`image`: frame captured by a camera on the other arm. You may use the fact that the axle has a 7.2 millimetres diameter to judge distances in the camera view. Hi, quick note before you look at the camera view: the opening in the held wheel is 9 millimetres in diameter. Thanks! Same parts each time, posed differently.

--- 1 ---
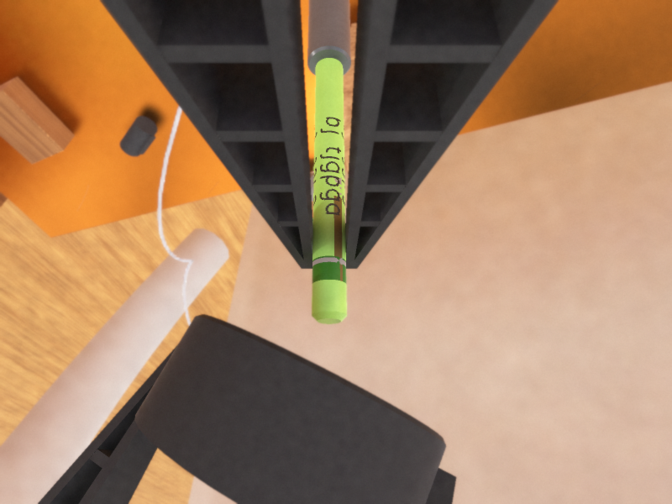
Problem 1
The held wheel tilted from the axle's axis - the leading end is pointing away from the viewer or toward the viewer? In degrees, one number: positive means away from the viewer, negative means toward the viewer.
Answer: -3
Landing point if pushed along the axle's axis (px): [318, 319]
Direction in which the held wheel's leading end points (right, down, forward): [0.44, -0.84, 0.32]
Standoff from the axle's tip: 1.11 cm

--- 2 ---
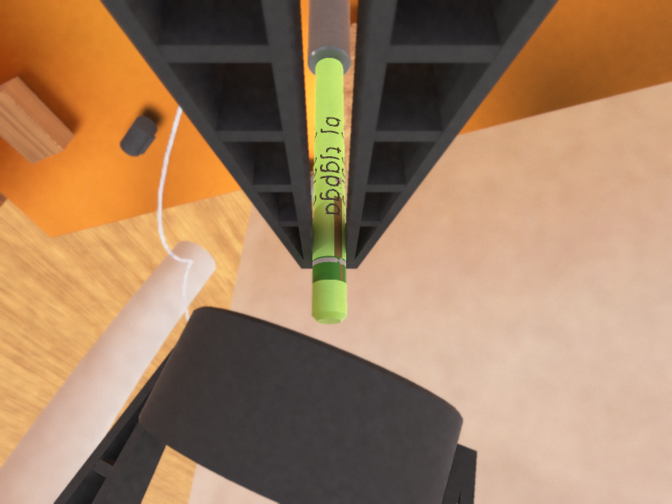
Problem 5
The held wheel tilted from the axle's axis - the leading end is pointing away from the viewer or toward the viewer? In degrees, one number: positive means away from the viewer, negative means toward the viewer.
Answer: -2
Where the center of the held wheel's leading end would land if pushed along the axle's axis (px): [324, 315]
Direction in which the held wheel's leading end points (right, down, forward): [0.37, -0.86, 0.35]
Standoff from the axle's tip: 0.92 cm

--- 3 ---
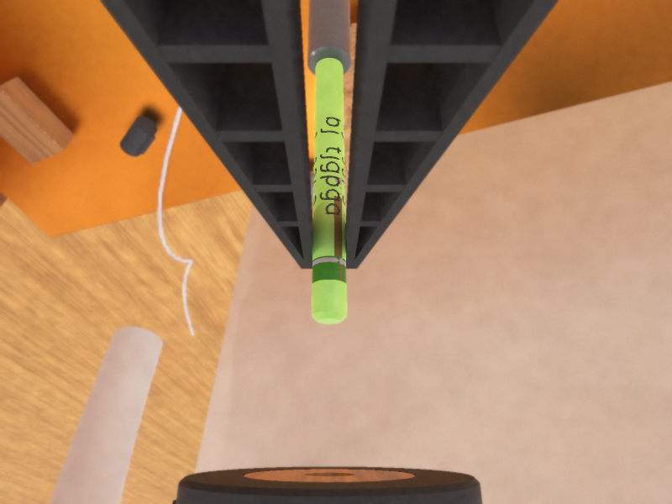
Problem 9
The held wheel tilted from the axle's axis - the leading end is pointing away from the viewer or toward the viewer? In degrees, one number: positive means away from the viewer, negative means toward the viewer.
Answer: 0
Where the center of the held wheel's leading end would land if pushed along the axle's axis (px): [329, 321]
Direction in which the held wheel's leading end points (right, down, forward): [0.00, -0.92, 0.40]
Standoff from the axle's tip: 2.76 cm

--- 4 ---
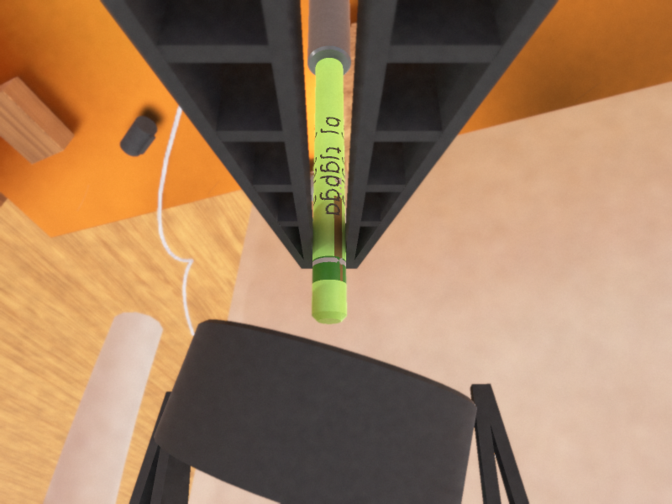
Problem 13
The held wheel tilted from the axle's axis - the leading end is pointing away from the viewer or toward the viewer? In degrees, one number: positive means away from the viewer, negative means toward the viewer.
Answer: -3
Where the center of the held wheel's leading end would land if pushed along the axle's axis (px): [333, 315]
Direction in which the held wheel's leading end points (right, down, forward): [0.28, -0.90, 0.34]
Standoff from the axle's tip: 0.93 cm

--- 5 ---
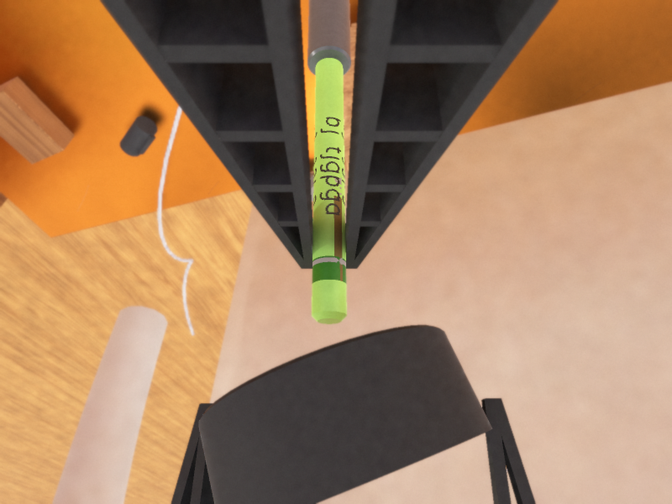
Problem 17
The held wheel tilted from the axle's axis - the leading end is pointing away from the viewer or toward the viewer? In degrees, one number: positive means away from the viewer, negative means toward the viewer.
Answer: +5
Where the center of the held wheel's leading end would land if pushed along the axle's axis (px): [326, 326]
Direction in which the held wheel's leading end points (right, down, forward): [-0.34, -0.83, 0.45]
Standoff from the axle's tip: 1.09 cm

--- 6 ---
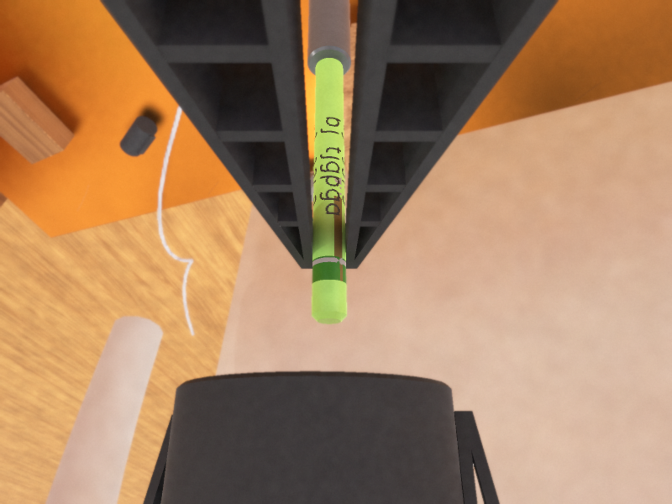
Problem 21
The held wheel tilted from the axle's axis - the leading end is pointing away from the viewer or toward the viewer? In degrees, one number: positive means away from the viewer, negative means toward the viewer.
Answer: 0
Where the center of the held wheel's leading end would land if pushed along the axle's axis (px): [316, 322]
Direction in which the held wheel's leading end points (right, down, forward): [0.00, -0.92, 0.40]
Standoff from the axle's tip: 1.30 cm

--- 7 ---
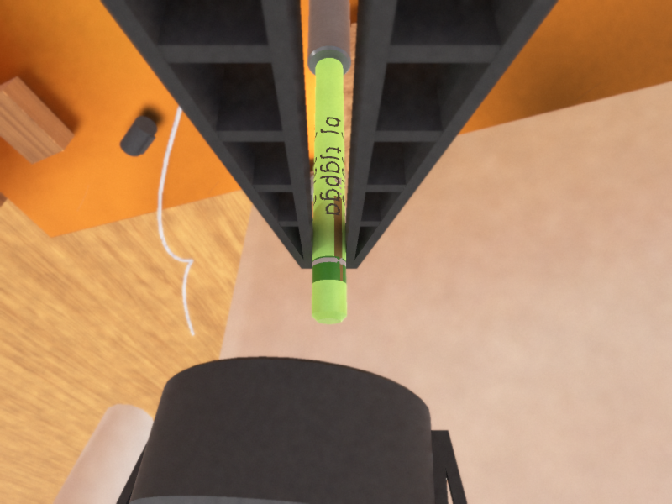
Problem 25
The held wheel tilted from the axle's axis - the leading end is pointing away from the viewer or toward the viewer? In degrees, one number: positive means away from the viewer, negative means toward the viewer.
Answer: +14
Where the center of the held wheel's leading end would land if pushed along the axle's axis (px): [299, 326]
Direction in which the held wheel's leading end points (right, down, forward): [0.07, -0.79, 0.61]
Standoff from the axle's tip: 1.64 cm

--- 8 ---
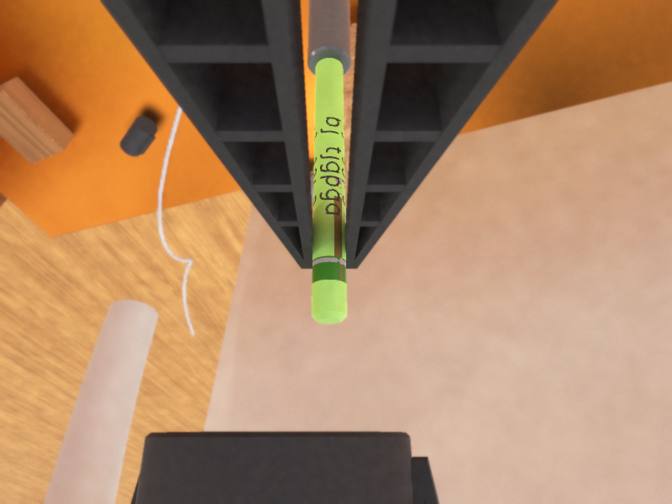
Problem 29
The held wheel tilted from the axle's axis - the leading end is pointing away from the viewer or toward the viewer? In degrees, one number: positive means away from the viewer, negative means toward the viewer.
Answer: 0
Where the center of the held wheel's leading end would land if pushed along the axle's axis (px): [285, 330]
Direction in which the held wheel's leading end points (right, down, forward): [0.00, -0.92, 0.40]
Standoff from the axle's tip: 2.07 cm
